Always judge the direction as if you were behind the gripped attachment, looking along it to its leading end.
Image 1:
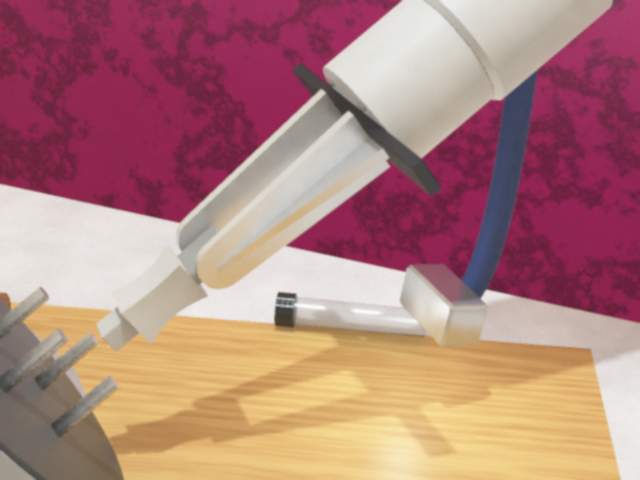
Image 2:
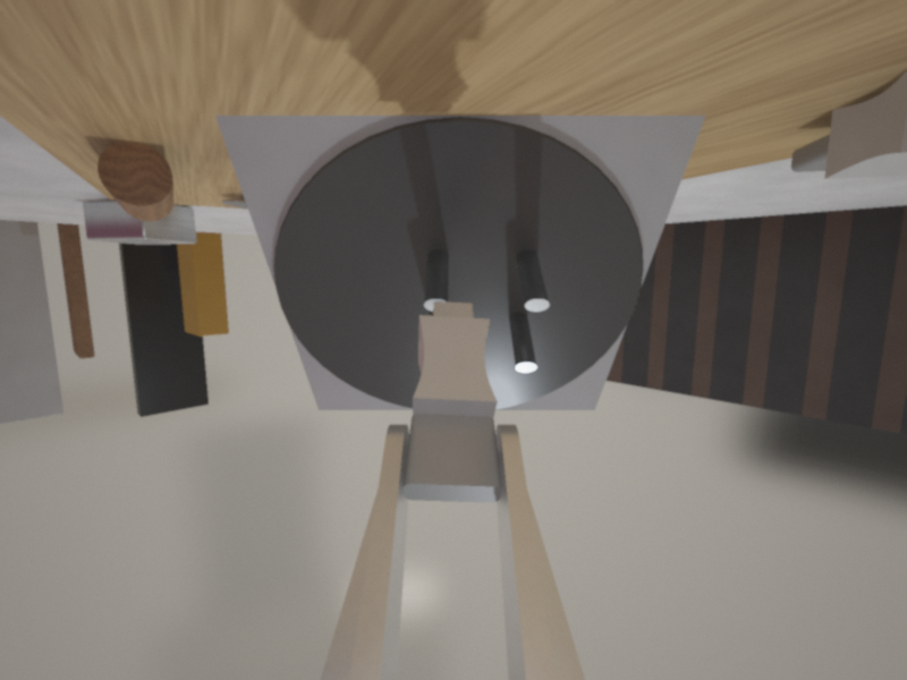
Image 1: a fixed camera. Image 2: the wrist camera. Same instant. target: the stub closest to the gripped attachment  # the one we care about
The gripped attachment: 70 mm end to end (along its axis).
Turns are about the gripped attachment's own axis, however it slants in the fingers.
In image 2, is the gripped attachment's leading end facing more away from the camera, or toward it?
away
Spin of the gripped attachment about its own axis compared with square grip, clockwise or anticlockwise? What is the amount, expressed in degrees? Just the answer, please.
clockwise, 4°
